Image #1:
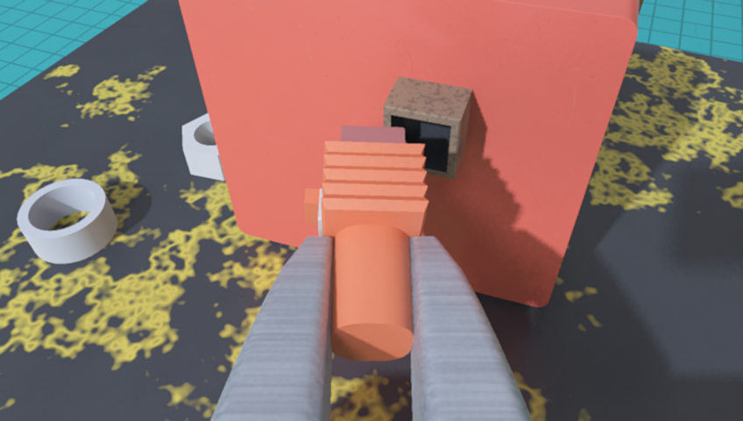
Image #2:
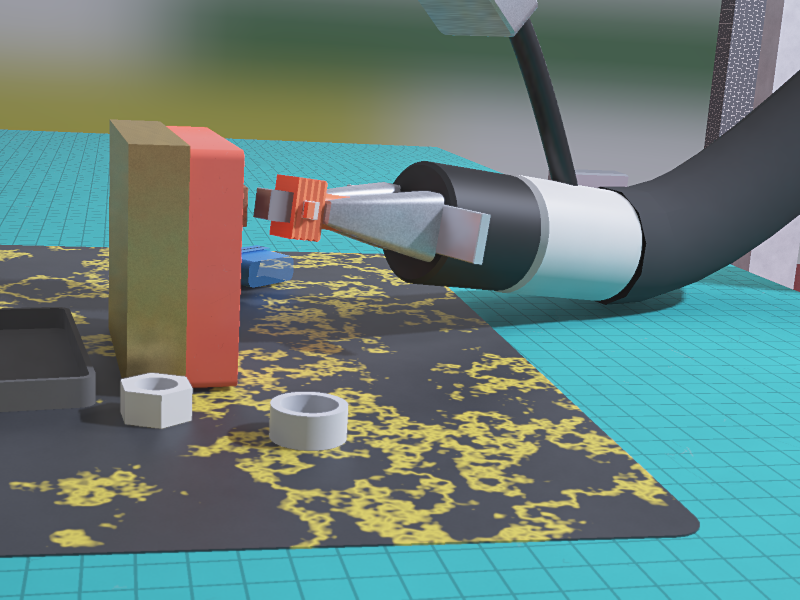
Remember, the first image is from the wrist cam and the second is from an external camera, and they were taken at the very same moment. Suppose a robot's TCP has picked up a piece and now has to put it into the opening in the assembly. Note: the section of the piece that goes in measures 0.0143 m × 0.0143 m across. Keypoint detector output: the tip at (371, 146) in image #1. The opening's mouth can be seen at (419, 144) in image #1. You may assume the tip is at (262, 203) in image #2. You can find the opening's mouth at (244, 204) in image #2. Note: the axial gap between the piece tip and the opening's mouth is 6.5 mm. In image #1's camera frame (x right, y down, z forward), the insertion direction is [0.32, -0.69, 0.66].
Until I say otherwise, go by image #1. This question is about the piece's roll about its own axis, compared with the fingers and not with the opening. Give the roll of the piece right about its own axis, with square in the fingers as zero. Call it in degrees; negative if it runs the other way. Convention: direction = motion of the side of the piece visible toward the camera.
3
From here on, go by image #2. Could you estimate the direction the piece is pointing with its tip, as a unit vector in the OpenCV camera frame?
[-0.79, -0.06, -0.61]
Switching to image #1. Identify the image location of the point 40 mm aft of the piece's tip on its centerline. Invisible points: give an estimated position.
(371, 298)
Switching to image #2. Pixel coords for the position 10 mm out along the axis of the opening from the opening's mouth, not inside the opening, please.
(265, 204)
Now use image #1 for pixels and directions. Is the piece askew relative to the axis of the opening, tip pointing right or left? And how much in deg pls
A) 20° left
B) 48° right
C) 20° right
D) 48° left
A
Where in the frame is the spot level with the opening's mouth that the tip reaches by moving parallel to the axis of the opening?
(379, 130)
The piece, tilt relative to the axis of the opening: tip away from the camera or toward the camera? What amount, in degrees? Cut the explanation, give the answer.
Toward, 2°
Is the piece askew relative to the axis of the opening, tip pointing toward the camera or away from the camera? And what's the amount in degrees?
Toward, 2°
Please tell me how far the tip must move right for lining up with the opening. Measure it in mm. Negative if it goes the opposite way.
10.2
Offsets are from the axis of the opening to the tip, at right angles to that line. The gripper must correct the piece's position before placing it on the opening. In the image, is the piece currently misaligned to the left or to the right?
To the left
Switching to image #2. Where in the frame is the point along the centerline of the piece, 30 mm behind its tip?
(316, 210)
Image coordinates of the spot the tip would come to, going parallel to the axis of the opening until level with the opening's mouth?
(248, 203)
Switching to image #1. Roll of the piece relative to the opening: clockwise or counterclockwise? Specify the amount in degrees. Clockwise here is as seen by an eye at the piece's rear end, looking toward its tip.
Clockwise, 5°
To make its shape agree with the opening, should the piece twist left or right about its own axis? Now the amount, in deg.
Left, 5°
